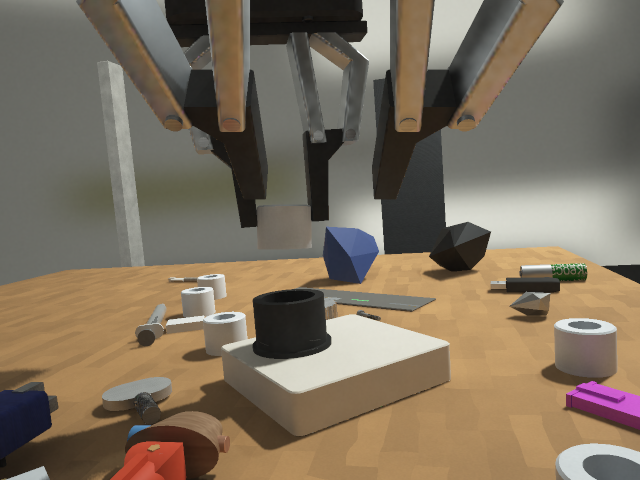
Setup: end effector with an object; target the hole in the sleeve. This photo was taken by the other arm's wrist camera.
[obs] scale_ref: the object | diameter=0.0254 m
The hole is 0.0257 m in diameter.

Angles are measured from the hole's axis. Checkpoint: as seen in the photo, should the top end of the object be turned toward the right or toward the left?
left
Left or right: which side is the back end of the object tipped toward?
Right
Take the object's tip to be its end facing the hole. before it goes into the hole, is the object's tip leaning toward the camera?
yes
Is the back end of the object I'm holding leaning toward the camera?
No.
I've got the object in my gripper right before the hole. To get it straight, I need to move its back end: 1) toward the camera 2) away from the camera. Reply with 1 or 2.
1
